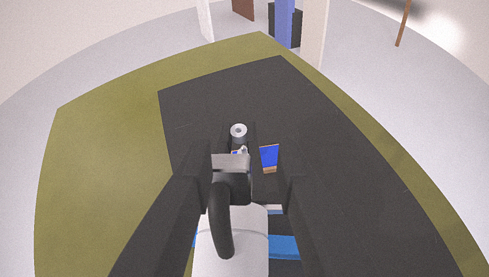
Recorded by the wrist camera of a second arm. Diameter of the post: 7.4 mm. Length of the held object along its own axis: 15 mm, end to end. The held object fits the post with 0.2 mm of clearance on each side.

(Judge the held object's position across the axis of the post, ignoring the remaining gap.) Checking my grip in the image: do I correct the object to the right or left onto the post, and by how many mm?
Right, 2.9 mm
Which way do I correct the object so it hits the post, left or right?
right
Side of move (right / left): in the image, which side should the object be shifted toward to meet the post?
Right
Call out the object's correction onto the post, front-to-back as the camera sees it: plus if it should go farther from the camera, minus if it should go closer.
+6.9 mm
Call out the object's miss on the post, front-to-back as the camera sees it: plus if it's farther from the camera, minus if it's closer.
-6.9 mm
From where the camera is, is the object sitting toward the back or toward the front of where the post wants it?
front
